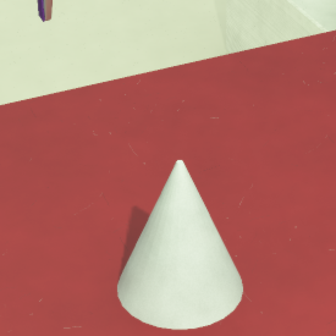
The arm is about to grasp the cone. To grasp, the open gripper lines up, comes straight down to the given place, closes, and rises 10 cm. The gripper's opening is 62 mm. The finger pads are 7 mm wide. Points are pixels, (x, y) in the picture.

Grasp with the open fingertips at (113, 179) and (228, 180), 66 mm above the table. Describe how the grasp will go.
A finger catches its edge, and pushes it aside.
